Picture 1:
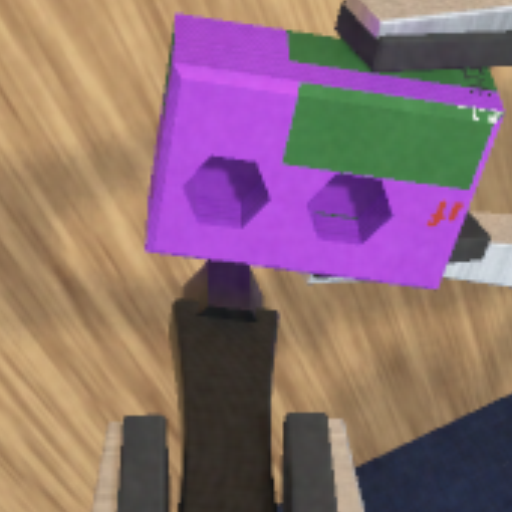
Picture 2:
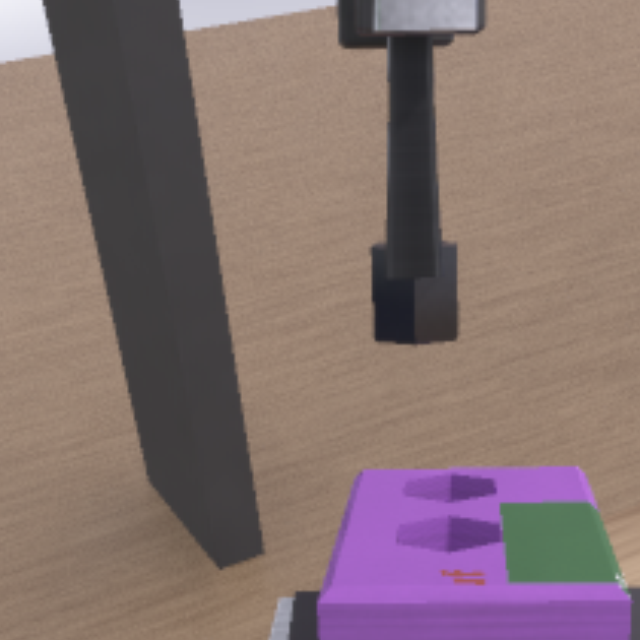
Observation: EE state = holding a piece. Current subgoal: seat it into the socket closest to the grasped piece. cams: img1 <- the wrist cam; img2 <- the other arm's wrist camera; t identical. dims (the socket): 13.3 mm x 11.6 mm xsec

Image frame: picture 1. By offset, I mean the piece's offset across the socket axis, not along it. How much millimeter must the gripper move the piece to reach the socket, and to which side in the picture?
0.8 mm to the right
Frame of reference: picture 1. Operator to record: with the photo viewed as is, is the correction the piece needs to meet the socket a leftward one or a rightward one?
Rightward
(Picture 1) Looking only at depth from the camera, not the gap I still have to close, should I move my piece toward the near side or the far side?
Toward the near side.
